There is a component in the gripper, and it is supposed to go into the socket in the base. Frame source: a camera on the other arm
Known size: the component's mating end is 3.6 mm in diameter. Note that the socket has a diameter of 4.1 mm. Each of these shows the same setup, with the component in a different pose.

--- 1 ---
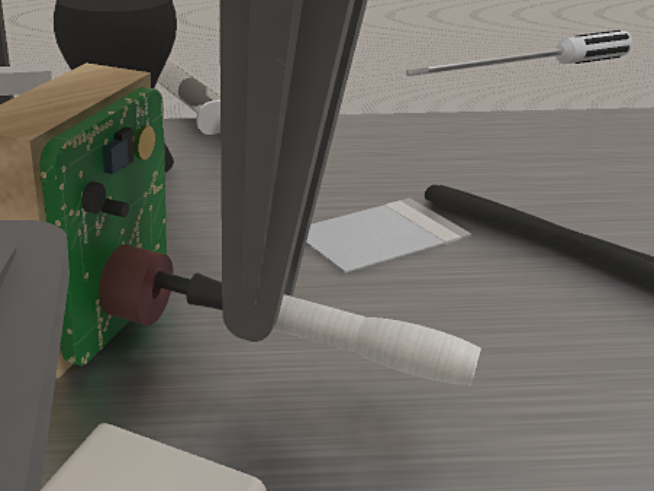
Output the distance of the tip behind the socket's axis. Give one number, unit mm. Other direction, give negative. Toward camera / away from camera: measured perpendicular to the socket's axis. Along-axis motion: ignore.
-2
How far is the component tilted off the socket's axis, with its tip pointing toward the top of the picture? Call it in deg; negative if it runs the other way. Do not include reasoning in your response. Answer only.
1
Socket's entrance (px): x=156, y=290
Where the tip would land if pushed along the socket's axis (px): x=155, y=278
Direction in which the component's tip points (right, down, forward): [-0.89, -0.25, 0.37]

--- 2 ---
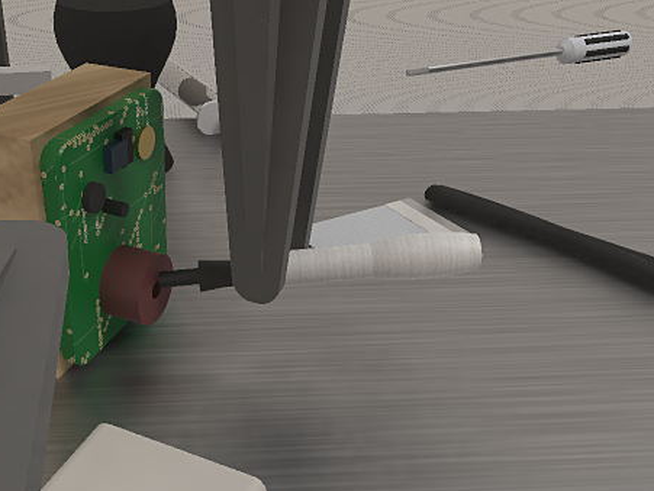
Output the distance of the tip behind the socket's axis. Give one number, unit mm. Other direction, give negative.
-2
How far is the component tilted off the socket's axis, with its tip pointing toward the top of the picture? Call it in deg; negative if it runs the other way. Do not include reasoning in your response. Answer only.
-20
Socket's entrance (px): x=156, y=290
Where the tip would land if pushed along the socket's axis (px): x=156, y=278
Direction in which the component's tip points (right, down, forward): [-0.99, 0.09, 0.10]

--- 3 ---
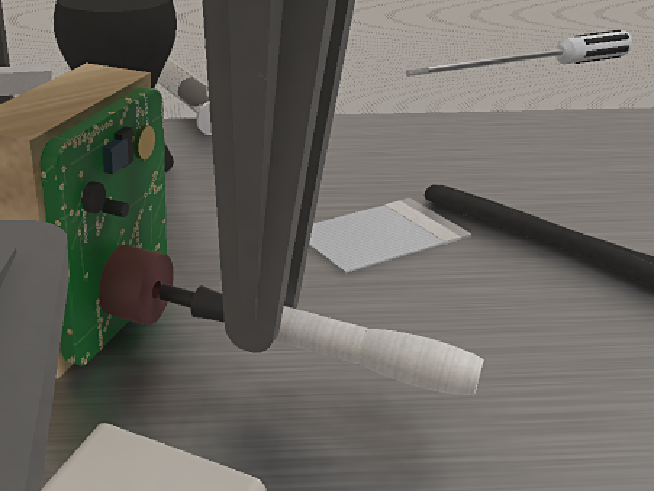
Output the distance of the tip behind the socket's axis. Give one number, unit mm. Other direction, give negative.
0
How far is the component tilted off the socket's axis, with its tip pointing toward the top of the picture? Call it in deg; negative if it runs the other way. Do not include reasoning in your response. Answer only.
0
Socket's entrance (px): x=156, y=290
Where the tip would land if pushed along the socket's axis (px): x=156, y=290
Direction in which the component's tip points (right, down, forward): [-0.89, -0.24, 0.38]

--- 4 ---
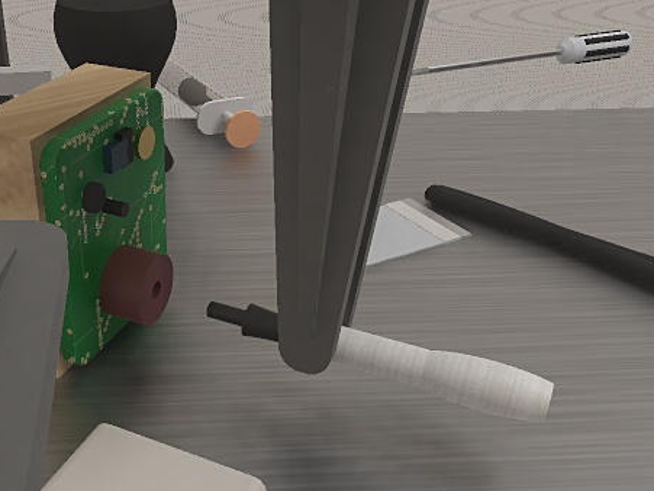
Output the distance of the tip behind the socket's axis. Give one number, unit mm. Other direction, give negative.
-1
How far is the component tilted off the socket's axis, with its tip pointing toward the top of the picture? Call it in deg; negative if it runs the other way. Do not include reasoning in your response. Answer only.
0
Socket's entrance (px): x=156, y=290
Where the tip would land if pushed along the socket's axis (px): x=153, y=293
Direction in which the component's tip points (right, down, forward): [-0.89, -0.24, 0.38]

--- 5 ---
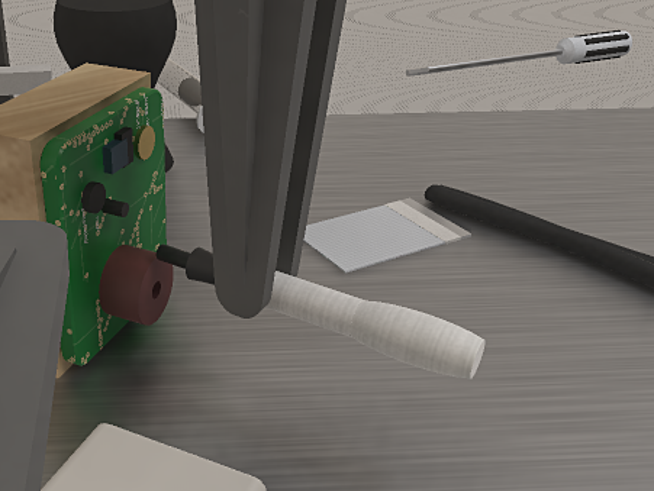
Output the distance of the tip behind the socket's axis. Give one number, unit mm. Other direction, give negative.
-6
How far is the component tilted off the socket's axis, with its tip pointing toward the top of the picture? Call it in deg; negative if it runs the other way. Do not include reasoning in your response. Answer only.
4
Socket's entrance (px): x=156, y=290
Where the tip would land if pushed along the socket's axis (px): x=155, y=250
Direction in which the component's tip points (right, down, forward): [-0.83, -0.30, 0.48]

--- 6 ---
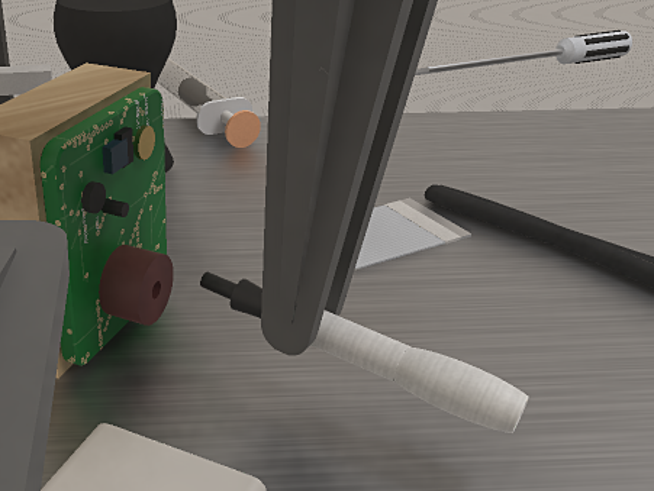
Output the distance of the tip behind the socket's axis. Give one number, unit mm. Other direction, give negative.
-1
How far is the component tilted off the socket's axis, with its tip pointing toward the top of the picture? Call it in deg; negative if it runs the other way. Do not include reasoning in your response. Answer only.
8
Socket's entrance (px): x=156, y=290
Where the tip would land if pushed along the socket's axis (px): x=161, y=268
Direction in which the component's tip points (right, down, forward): [-0.81, -0.36, 0.45]

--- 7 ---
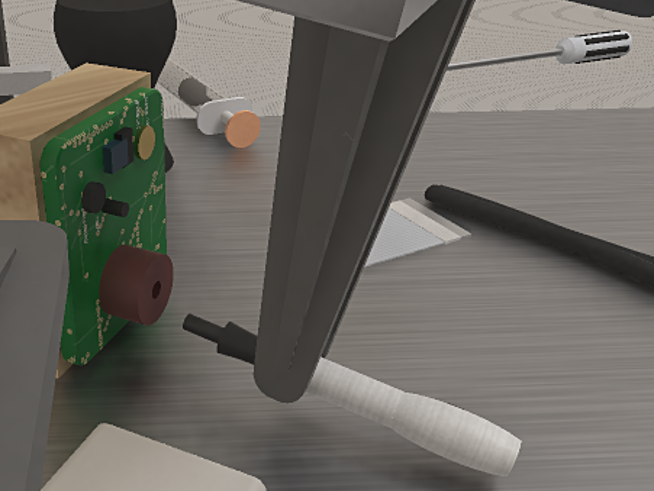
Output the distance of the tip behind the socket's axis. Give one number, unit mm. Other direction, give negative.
-6
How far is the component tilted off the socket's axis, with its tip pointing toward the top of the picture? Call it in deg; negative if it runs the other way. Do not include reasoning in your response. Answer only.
7
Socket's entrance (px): x=156, y=290
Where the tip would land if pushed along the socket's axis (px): x=139, y=308
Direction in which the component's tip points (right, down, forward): [-0.88, -0.36, 0.31]
